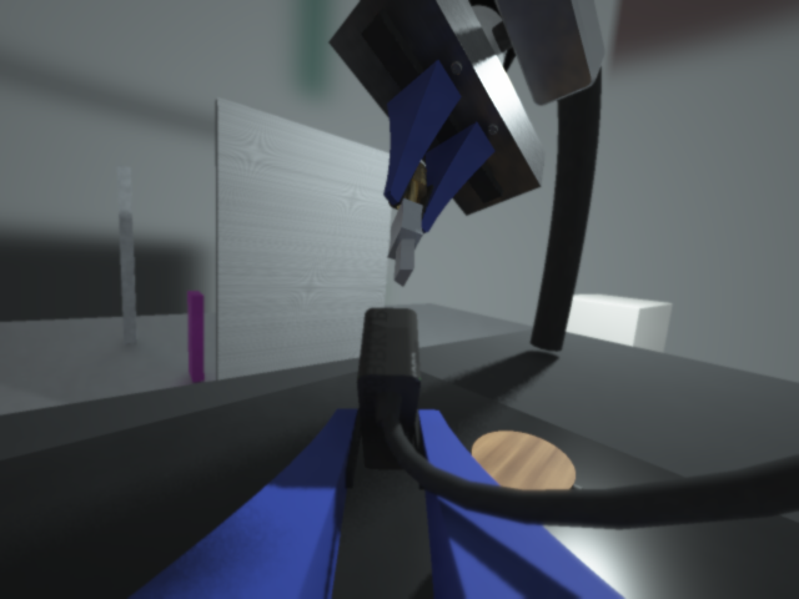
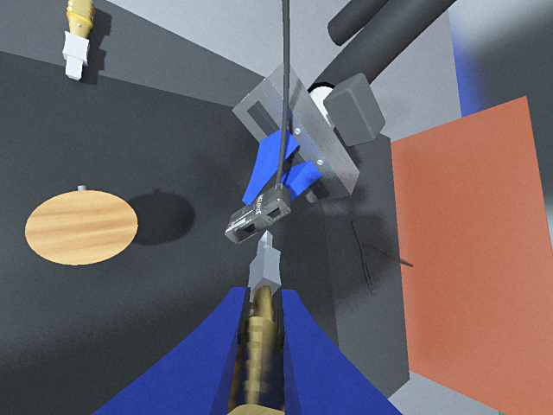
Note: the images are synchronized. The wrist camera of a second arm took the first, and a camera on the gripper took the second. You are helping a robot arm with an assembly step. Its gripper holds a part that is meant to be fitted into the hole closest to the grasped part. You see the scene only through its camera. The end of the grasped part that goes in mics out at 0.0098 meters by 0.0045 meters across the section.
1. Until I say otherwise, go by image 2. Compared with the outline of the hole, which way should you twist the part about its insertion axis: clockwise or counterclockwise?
Twist it clockwise.
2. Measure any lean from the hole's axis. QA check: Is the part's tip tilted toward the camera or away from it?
The tip is tilted 6° away from the camera.
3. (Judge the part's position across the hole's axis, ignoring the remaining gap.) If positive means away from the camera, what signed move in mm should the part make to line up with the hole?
+2 mm
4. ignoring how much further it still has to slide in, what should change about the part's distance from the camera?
make it farther
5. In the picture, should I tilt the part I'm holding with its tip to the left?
No
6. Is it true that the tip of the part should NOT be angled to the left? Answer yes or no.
yes
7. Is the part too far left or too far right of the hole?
left
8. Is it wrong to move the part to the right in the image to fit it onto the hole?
No
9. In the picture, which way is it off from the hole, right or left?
left
